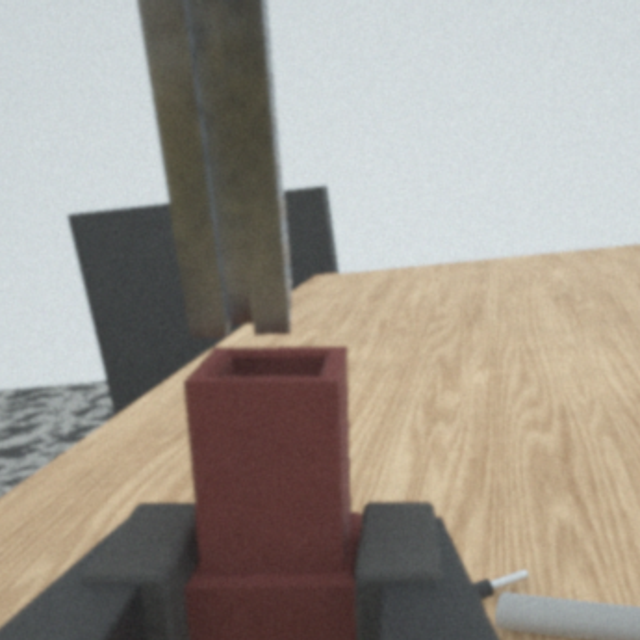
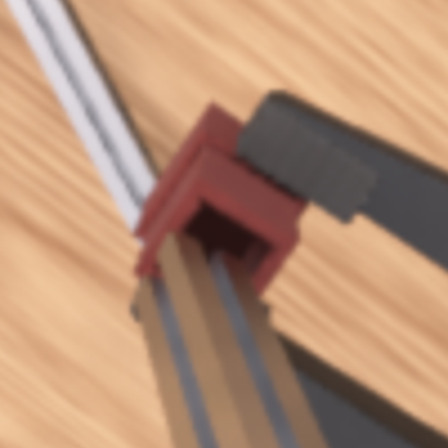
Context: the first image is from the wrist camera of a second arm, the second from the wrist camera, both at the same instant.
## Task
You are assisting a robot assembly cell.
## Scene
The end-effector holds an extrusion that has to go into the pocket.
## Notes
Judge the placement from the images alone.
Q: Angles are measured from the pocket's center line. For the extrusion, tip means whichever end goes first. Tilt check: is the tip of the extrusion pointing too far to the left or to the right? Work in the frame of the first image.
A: right

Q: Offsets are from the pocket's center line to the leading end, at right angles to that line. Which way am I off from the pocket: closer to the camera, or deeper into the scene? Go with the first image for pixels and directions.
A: Deeper into the scene.

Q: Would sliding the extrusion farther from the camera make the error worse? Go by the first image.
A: Yes

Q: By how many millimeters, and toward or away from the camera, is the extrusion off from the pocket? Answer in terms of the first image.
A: 2.3 mm away from the camera.

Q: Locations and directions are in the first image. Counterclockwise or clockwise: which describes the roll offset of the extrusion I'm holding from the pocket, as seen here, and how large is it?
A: Counterclockwise, 5°.

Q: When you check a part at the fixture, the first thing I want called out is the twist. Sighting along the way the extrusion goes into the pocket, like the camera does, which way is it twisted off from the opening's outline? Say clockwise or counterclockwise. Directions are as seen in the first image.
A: counterclockwise

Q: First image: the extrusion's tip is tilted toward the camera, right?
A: no

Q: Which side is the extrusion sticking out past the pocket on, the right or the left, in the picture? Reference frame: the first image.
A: left

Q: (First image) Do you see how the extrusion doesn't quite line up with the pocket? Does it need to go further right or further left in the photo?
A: It needs to go further right.
